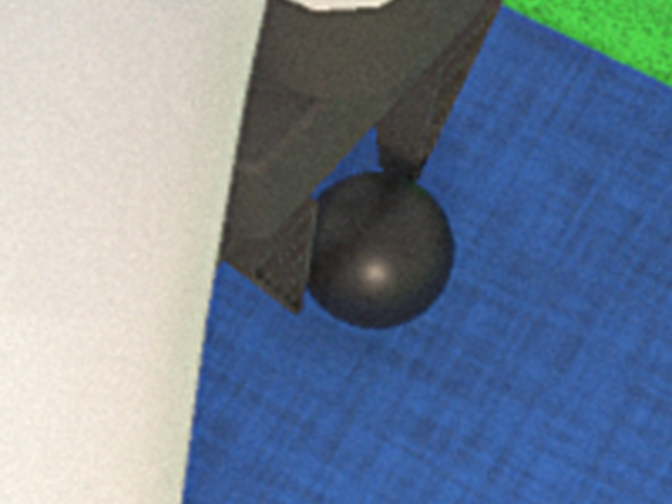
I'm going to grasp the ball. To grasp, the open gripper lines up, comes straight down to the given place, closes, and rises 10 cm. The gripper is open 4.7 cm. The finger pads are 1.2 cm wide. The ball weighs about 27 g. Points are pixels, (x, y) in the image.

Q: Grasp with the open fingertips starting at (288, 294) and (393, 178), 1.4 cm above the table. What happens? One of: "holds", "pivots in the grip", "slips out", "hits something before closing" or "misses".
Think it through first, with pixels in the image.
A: Way in: clear.
The fingers overlap it by 2.9 cm from their tips.
Width at the pads: 4.1 cm
Once gripped, the pads press on it about 20° from head-on.
Weight: about 27 g
Center of mass: (375, 250), 1.3 cm horizontally from the middle of where it's gripped
The pads can hold that.
Answer: holds
